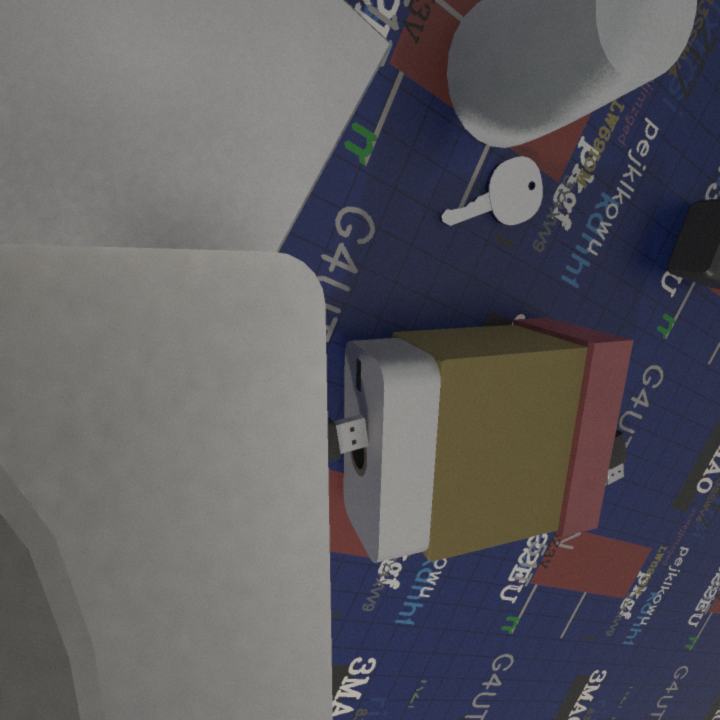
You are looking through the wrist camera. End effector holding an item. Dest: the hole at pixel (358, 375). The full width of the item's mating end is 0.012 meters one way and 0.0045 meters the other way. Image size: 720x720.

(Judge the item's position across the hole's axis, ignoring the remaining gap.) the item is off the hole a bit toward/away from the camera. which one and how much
toward, 3 mm
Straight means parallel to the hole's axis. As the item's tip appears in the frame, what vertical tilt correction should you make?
Tip tilted down
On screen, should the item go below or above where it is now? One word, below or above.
above
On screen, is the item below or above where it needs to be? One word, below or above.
below
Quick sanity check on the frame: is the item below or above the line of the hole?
Below
